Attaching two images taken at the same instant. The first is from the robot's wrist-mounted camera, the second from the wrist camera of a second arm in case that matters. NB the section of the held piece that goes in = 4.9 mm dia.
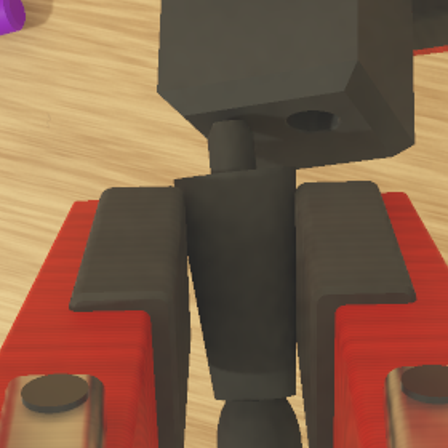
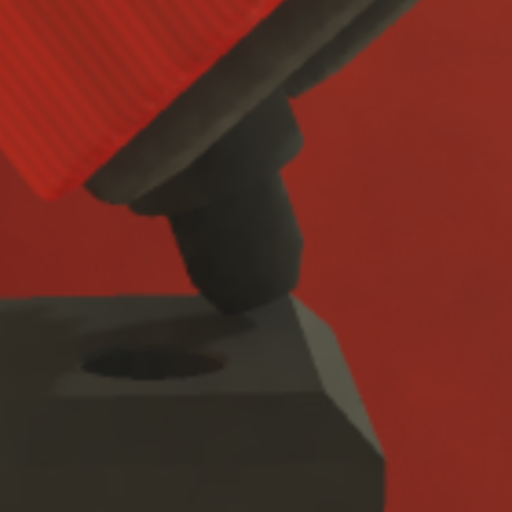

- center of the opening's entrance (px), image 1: x=313, y=122
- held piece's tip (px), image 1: x=228, y=121
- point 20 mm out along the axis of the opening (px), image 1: x=311, y=305
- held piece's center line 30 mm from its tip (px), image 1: x=255, y=406
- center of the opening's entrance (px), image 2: x=153, y=361
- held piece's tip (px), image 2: x=260, y=298
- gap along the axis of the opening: 0.7 mm
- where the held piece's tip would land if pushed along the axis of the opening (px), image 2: x=259, y=315
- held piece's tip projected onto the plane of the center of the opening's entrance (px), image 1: x=229, y=115

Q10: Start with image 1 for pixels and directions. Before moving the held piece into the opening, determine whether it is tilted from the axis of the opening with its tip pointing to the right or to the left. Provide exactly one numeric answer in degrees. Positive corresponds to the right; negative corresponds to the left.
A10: -6

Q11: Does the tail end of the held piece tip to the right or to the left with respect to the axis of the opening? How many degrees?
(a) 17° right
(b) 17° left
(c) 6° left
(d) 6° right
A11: d

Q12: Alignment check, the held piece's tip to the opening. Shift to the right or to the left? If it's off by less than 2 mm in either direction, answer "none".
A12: right

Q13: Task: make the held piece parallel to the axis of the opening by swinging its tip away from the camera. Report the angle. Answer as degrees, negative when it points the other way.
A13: 19

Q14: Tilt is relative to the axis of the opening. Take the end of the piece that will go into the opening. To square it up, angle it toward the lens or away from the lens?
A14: Away from the lens

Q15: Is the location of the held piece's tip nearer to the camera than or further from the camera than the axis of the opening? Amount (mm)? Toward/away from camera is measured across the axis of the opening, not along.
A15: nearer, 1.5 mm

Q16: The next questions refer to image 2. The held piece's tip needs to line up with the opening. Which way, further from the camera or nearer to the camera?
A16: nearer
